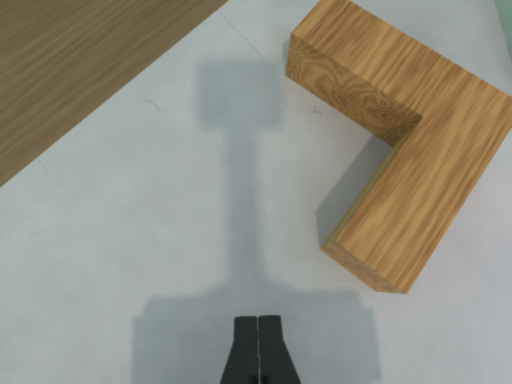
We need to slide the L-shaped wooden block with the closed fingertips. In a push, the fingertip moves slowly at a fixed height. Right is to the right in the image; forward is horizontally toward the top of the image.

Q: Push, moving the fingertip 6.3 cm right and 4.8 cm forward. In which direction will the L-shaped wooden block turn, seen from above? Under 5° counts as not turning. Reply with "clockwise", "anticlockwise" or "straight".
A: anticlockwise
